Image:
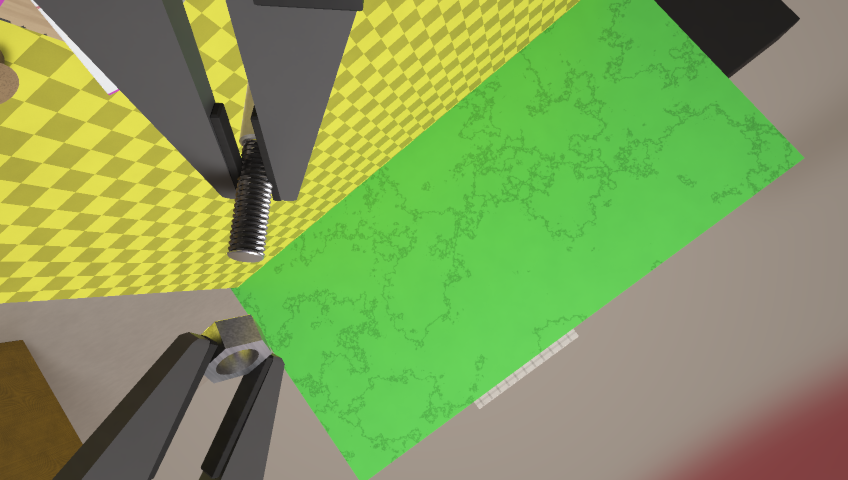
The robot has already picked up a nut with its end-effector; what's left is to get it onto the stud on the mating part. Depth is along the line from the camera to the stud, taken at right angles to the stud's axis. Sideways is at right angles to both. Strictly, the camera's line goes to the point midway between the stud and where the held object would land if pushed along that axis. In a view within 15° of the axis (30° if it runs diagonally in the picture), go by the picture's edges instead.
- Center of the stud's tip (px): (245, 257)
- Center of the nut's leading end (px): (226, 335)
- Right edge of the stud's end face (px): (263, 259)
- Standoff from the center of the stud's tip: 1.7 cm
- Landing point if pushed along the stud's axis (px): (237, 258)
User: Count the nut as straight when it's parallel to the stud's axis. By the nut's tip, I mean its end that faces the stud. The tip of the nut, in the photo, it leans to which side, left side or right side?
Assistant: left
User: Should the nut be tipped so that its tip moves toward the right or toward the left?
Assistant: Its tip should move toward the right.
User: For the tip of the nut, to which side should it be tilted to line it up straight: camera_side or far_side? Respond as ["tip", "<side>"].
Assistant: ["tip", "camera_side"]
